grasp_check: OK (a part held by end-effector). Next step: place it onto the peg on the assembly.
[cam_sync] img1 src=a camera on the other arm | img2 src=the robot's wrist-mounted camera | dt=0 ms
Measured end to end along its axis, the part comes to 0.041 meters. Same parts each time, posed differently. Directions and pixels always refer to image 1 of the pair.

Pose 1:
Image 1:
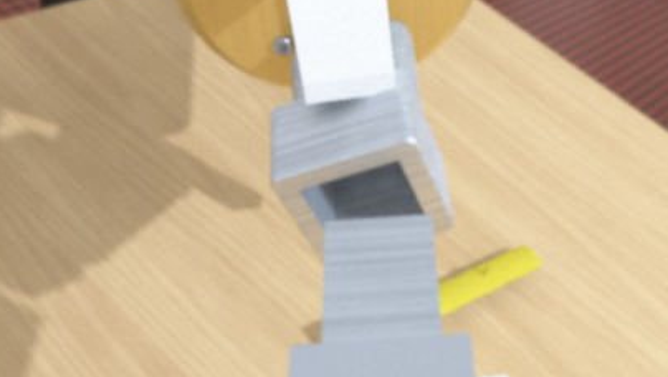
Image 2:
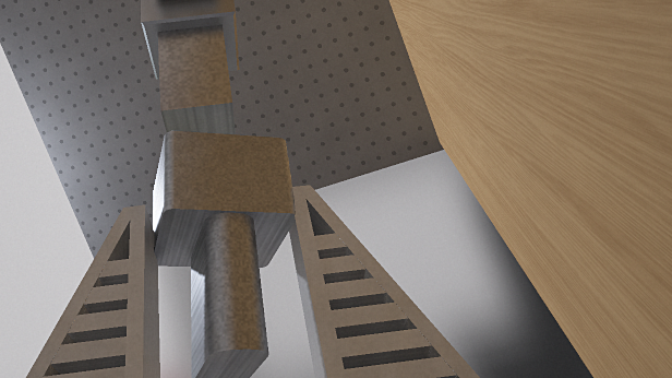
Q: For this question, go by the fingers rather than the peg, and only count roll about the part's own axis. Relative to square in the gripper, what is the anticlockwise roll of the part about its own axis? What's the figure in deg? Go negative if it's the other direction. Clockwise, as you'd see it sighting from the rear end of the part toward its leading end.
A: -15
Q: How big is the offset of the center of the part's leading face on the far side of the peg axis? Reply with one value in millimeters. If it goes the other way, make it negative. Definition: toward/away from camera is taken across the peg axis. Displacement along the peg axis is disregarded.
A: +3.1
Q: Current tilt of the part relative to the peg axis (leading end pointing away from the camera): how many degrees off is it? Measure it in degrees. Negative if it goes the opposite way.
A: +2
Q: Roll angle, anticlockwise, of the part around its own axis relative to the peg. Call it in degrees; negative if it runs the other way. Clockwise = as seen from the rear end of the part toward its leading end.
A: -15
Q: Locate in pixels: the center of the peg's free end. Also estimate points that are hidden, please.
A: (382, 252)
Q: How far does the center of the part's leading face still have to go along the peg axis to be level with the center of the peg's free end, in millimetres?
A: 12.7 mm

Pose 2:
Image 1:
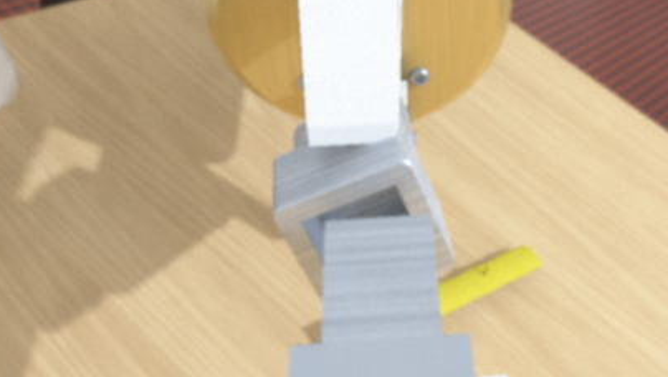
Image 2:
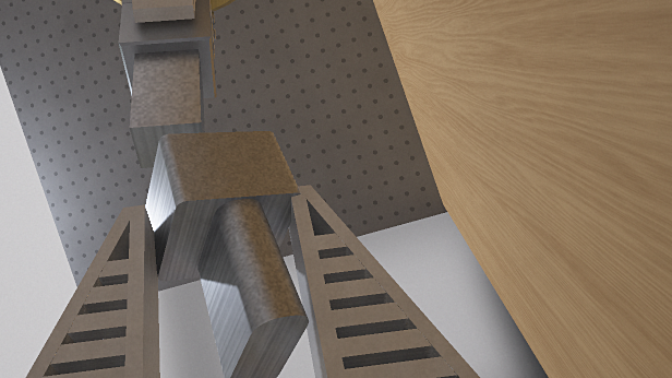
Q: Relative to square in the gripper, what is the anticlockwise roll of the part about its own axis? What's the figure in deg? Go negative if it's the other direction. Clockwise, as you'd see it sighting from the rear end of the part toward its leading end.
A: -18
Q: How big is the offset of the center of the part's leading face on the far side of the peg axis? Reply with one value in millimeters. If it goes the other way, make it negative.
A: +9.1
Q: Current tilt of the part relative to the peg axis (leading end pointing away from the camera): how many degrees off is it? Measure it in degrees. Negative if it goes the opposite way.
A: -13
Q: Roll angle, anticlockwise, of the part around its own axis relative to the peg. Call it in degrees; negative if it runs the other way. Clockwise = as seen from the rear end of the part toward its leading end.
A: -17
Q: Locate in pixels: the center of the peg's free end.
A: (382, 252)
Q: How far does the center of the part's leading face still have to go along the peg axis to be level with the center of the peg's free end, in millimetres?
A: 10.3 mm

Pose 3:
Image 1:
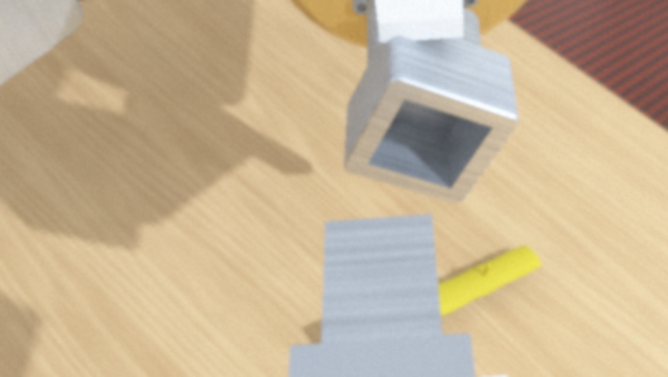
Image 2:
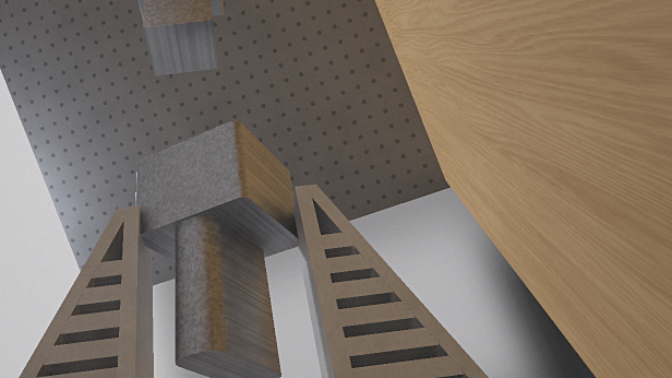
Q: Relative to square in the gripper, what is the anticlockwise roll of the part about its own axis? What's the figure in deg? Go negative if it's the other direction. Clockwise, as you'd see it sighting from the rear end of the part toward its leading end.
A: +27
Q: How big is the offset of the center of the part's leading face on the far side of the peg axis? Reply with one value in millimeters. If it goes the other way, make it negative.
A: +4.8
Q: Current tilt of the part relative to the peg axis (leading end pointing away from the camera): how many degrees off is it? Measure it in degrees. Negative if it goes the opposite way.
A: +1
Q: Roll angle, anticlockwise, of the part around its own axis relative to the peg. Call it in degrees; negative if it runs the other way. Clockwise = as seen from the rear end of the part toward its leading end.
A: +27
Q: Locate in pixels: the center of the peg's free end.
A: (382, 252)
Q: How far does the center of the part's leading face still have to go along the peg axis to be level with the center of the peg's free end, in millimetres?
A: 29.0 mm

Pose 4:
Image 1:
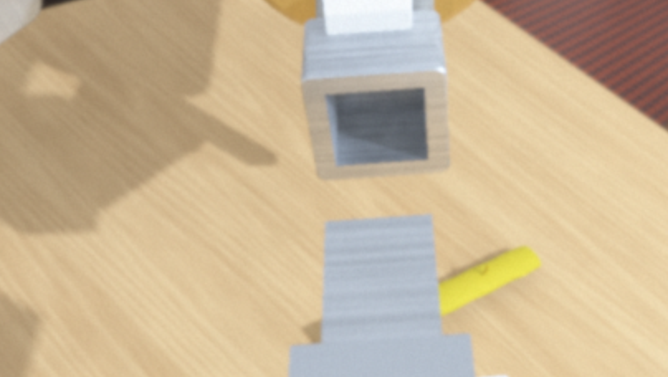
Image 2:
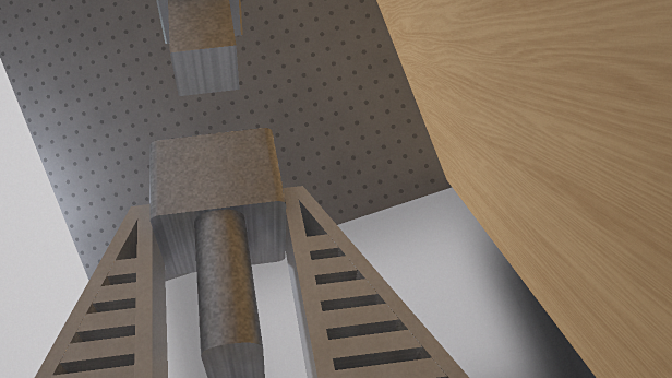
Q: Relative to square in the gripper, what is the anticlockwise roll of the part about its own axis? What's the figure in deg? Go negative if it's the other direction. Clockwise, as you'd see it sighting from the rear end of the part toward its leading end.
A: 0
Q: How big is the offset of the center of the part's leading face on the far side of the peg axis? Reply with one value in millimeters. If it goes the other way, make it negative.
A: 0.0
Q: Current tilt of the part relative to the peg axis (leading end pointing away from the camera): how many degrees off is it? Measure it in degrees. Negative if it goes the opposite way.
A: 0
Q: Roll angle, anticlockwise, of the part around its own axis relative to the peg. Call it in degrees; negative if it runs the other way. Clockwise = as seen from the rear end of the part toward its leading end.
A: 0
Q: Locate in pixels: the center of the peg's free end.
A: (382, 252)
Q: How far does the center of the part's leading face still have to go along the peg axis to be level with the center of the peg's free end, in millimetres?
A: 29.4 mm

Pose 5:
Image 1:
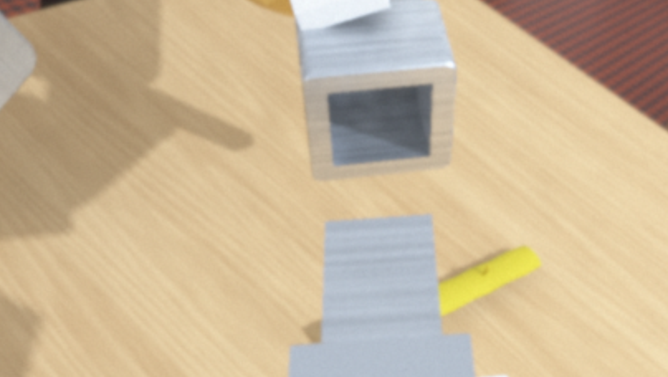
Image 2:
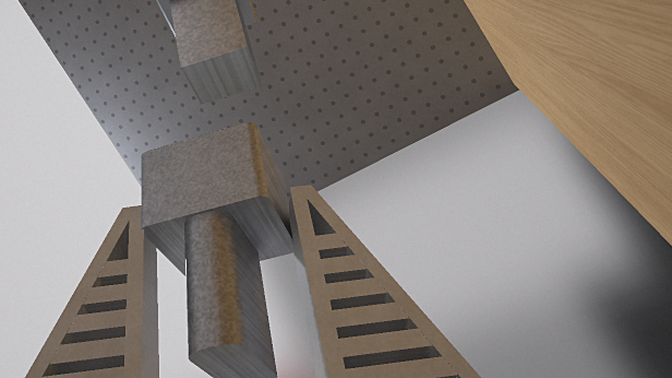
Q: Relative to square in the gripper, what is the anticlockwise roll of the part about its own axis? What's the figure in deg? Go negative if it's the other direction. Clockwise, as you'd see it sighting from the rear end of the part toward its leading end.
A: +15
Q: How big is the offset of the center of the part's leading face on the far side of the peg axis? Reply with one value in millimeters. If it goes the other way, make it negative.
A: -6.1
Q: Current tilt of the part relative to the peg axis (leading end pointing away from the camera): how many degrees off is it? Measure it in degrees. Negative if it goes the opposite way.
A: +3
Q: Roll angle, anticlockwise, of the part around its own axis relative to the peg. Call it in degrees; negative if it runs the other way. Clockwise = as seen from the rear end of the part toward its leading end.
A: +3
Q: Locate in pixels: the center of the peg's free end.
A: (382, 252)
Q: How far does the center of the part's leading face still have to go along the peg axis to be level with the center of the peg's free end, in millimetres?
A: 23.0 mm

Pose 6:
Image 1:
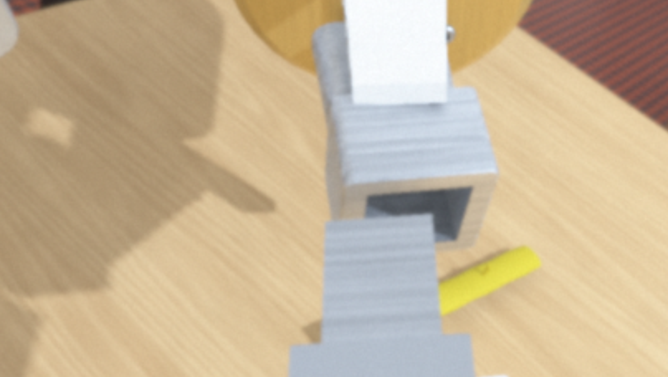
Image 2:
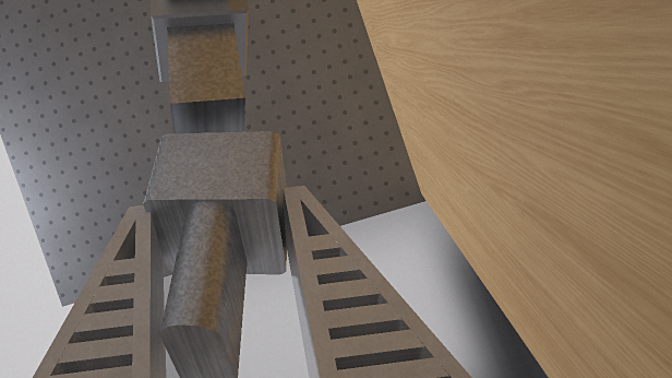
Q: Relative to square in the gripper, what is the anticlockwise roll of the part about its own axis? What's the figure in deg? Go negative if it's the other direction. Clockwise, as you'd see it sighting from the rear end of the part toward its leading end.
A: +4
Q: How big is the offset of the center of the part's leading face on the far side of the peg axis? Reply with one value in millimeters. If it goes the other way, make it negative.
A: +3.1
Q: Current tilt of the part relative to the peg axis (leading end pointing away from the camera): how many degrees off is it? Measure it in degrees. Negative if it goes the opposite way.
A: +12
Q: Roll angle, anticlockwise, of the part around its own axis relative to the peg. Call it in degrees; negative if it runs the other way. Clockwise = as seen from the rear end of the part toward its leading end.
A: +8
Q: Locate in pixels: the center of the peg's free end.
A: (382, 252)
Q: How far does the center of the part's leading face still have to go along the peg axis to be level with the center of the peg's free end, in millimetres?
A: 9.5 mm
